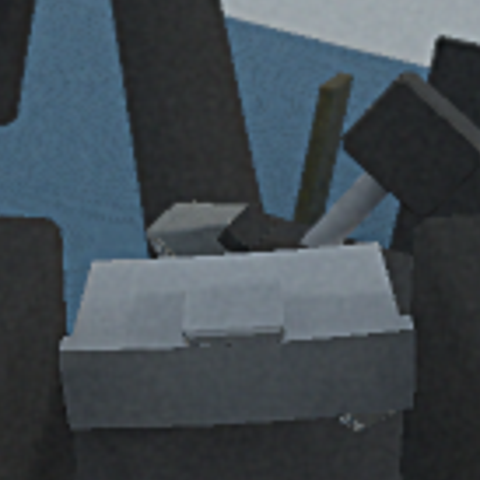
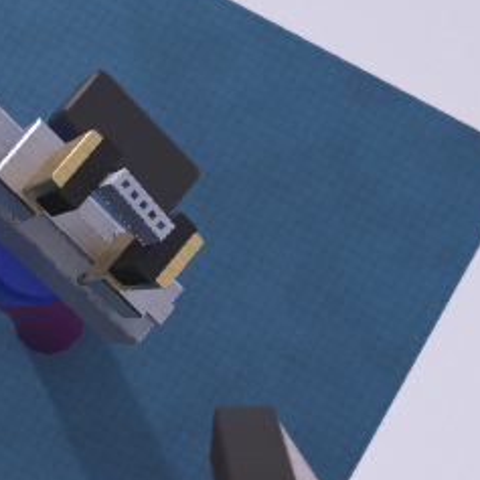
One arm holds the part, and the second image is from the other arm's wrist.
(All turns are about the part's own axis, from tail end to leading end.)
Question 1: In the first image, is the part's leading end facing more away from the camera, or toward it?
Away
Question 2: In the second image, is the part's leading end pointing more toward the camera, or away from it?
Toward
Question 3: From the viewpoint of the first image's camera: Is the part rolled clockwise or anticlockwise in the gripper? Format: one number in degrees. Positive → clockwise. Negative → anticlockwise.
-4
